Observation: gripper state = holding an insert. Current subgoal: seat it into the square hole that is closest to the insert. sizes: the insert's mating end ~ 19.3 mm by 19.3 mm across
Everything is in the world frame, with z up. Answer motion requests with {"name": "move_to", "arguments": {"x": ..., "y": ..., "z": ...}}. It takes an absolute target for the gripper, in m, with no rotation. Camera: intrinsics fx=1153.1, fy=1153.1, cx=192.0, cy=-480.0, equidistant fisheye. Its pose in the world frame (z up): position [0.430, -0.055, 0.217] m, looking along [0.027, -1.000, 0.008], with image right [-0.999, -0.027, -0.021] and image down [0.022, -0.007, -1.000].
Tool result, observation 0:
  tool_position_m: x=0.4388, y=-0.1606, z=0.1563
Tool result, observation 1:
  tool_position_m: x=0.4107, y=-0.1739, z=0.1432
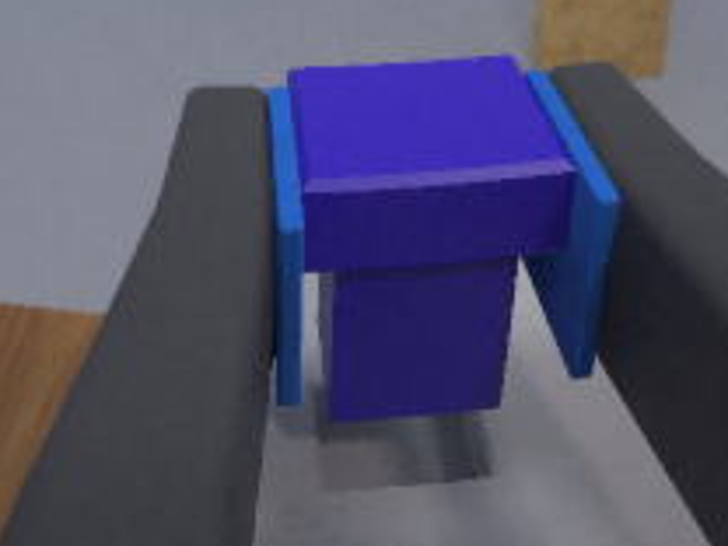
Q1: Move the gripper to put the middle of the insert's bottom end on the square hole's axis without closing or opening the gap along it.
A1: {"name": "move_to", "arguments": {"x": 0.4107, "y": -0.1739, "z": 0.1432}}

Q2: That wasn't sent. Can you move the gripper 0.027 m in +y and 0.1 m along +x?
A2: {"name": "move_to", "arguments": {"x": 0.5107, "y": -0.1469, "z": 0.1432}}

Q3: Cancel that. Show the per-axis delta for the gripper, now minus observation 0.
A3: x=-0.0281, y=-0.0133, z=-0.0131
